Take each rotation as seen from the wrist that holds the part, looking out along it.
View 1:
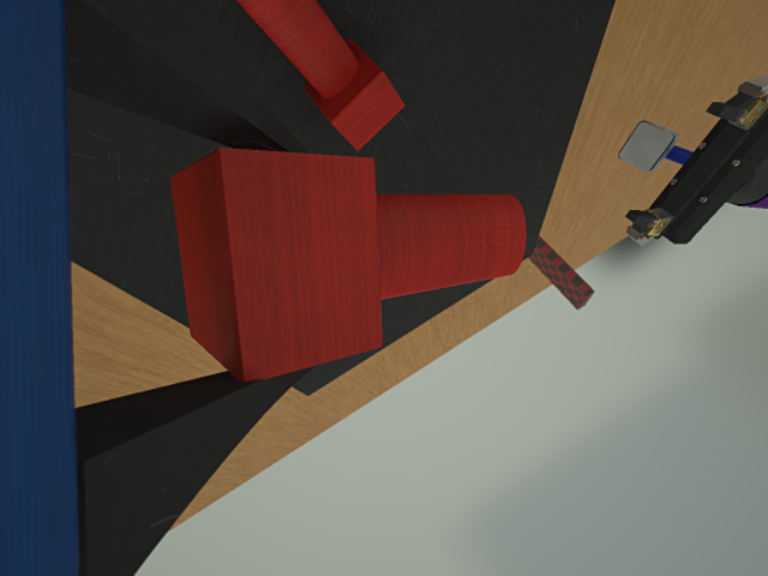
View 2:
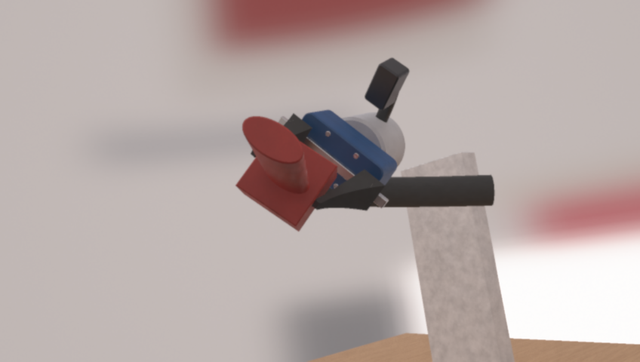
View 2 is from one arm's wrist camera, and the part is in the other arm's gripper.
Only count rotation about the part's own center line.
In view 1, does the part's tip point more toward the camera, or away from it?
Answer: away
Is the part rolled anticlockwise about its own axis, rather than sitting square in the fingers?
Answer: no
